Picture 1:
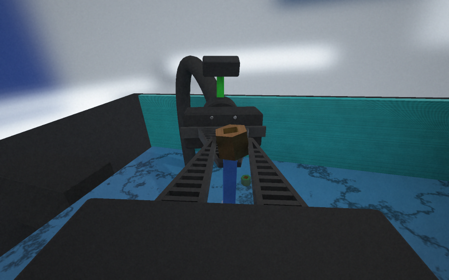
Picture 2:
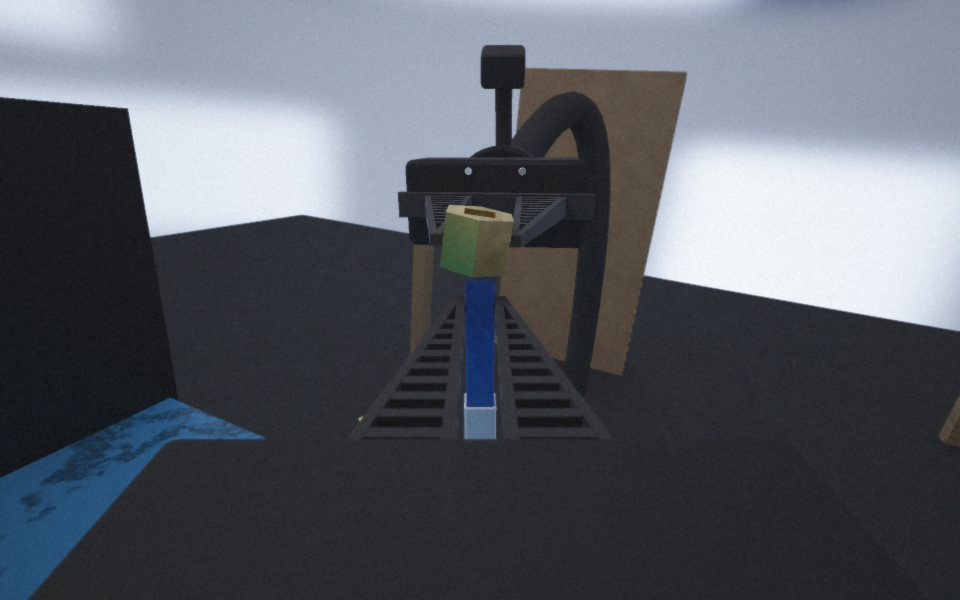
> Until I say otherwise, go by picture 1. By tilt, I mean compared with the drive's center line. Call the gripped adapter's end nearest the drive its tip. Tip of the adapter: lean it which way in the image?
Left

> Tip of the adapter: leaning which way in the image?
Right

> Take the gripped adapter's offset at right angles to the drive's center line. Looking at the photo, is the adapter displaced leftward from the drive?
No

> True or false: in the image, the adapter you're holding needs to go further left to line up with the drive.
True
